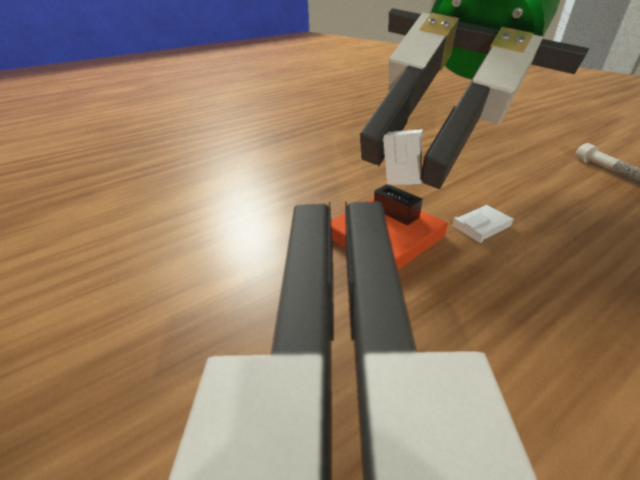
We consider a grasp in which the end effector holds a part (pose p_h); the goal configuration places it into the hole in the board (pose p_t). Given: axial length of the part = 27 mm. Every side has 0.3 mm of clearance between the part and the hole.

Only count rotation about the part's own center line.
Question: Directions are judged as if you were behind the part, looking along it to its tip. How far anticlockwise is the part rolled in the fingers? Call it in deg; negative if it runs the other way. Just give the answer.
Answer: 8.1

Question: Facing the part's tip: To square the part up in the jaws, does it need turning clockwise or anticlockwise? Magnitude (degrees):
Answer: anticlockwise, 8.1°

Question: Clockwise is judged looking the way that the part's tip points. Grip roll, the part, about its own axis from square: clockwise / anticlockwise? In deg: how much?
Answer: anticlockwise, 8.1°
